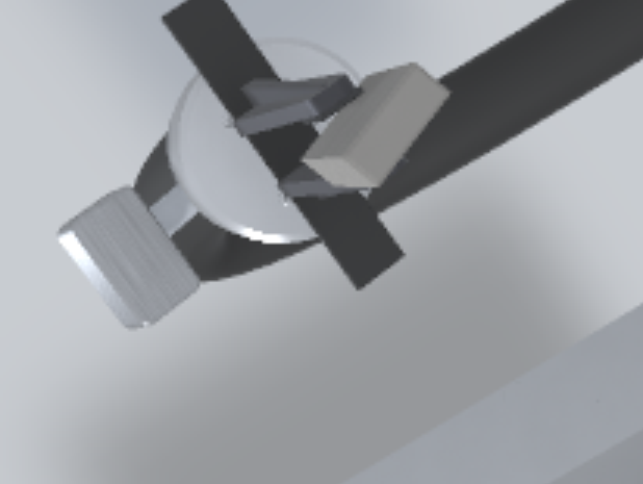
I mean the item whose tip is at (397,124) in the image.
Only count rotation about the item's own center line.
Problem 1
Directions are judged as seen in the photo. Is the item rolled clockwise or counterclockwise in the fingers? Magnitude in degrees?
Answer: counterclockwise, 16 degrees

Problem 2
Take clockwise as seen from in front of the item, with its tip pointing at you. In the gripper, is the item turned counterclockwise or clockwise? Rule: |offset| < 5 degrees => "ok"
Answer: counterclockwise
